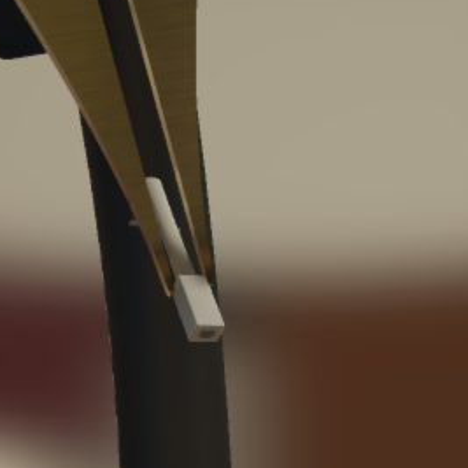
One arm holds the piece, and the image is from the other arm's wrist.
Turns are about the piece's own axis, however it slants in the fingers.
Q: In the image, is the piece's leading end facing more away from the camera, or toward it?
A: toward

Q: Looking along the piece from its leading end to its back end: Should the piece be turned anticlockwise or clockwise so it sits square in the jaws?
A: anticlockwise

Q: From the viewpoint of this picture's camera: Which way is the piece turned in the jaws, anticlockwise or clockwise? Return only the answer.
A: clockwise

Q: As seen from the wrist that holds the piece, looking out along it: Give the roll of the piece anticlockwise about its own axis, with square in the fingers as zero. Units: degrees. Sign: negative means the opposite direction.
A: +23

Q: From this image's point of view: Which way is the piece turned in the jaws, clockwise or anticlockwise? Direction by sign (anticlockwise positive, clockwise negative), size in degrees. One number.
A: -23
